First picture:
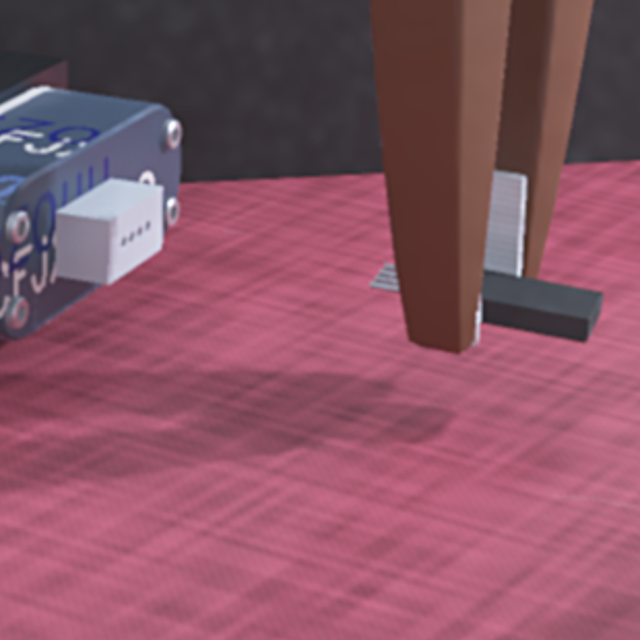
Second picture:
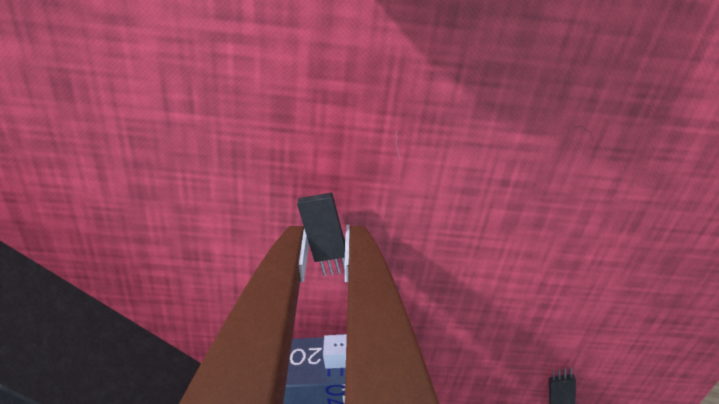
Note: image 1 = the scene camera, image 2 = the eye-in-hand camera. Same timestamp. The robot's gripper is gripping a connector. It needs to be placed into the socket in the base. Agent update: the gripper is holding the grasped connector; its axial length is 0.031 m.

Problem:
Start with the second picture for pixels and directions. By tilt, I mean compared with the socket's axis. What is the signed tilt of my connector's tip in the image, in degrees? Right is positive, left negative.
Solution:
6°
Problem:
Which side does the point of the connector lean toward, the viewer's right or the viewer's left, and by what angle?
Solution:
The viewer's right, 6°
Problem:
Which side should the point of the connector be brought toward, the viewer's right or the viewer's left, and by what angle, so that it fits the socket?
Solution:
The viewer's left, 6°
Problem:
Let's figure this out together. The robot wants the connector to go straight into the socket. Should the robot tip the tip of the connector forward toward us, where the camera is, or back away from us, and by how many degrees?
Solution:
Back away from us, 5 degrees.
